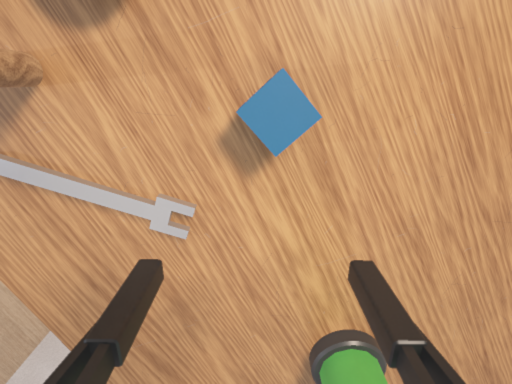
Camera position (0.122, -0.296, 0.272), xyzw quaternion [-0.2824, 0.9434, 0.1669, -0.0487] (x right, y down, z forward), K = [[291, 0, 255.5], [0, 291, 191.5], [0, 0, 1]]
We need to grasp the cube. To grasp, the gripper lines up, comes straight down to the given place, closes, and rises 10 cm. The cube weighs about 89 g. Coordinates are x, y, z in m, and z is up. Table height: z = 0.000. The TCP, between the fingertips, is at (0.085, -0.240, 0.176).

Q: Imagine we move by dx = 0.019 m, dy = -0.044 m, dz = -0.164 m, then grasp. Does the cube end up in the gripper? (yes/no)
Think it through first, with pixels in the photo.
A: Open fingertips: (224, 110) and (307, 111)
Their height above the table: 0.012 m
Way in: a finger hits the cube at (316, 120).
Answer: no

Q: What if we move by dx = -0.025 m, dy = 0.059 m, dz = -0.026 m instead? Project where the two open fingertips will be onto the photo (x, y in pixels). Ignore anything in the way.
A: (170, 338) and (301, 338)
